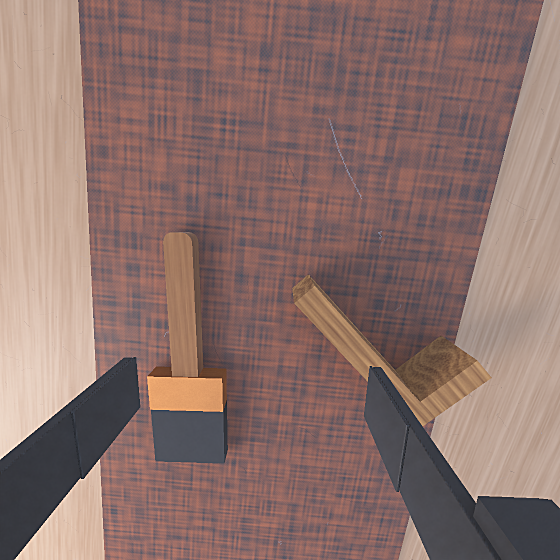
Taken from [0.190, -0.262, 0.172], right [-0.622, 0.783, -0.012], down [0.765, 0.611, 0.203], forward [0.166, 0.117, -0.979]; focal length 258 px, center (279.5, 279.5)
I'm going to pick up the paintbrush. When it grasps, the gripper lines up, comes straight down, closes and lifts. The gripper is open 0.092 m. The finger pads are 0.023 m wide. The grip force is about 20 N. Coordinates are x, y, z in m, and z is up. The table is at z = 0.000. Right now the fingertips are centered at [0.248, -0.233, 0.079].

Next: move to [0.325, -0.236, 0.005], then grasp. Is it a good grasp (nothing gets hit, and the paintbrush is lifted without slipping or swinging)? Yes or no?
Yes

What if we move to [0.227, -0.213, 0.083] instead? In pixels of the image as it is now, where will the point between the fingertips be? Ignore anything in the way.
[323, 383]

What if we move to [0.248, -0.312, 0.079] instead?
[80, 265]

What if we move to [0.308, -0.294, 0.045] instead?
[101, 362]
